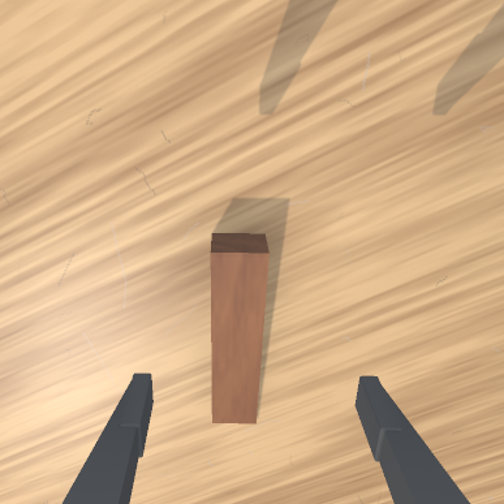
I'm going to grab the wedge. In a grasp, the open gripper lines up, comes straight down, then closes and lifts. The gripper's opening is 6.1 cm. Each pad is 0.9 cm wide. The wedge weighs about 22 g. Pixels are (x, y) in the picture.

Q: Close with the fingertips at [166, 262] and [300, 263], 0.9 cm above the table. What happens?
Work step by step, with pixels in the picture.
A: Way in: clear.
The fingers overlap it by 1.3 cm from their tips.
Width at the pads: 2.4 cm
Once gripped, the pads press on it head-on.
Weight: about 22 g
Center of mass: [237, 319], 3.0 cm horizontally from the middle of where it's gripped
The pads can hold that.
Answer: It's held firmly, and lifts cleanly.
